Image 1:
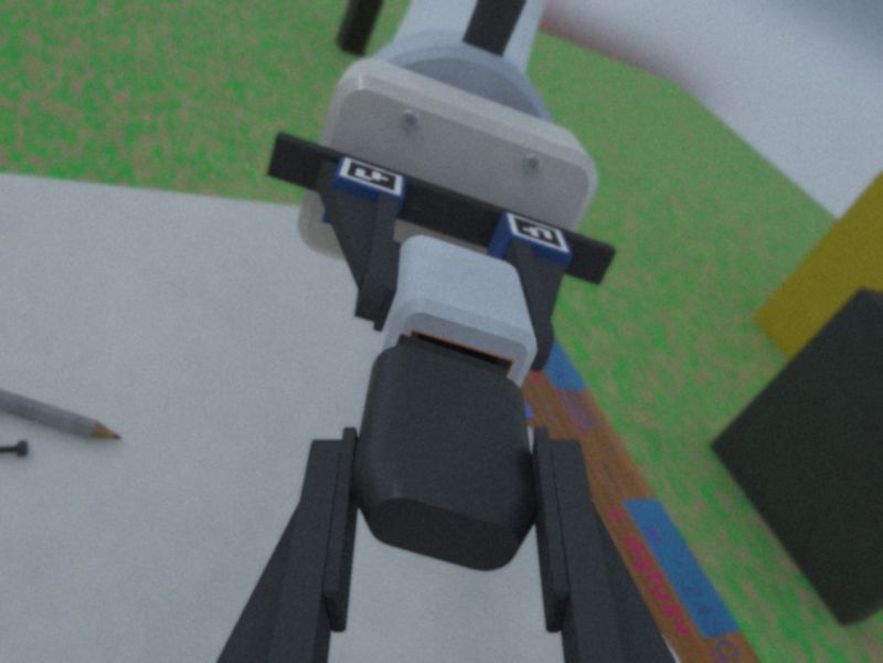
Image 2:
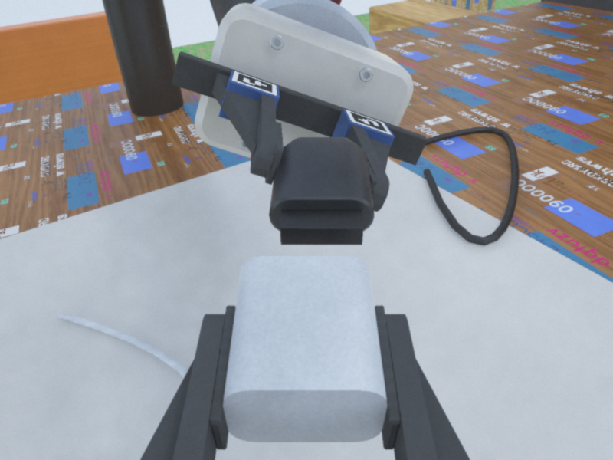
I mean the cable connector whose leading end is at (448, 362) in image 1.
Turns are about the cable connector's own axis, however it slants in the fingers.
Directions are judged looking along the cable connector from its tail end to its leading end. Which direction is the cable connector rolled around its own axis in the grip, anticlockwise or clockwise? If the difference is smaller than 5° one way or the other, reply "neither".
Clockwise
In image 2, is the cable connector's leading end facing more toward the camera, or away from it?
Toward
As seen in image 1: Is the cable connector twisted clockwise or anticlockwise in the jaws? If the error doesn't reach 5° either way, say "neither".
Clockwise
